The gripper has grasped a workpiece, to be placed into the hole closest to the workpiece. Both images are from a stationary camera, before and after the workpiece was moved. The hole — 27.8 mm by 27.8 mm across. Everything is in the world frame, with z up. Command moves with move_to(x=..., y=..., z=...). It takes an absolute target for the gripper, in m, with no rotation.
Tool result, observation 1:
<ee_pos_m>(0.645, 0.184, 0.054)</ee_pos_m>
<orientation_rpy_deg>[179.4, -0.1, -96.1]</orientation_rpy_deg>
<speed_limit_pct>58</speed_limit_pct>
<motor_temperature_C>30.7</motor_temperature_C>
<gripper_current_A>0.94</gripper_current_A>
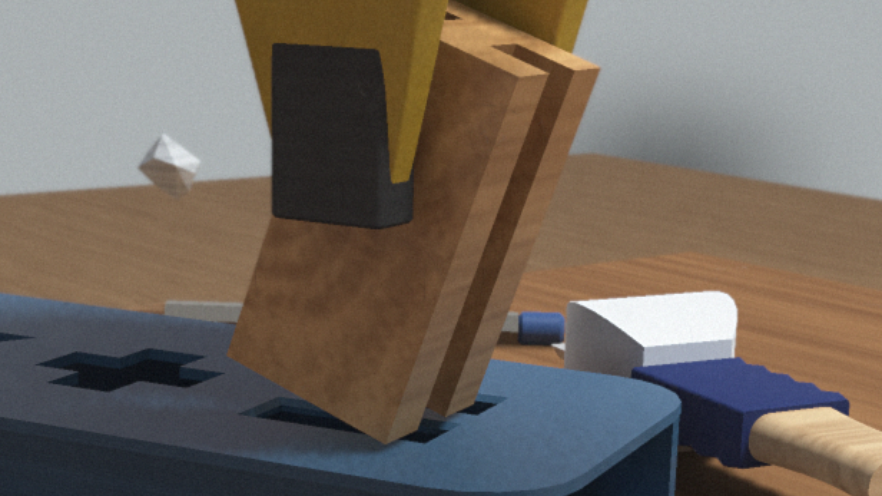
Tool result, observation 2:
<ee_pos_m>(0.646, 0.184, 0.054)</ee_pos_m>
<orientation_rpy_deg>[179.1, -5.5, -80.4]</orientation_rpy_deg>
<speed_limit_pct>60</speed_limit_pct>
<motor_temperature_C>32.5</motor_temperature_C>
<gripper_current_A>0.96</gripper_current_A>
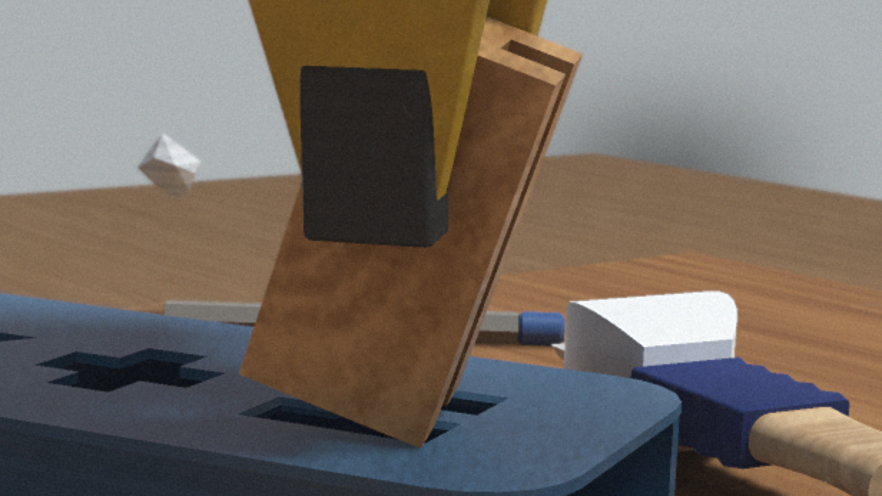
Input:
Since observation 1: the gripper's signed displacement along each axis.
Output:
(0.001, 0.000, 0.000)

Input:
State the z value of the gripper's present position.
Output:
0.054 m
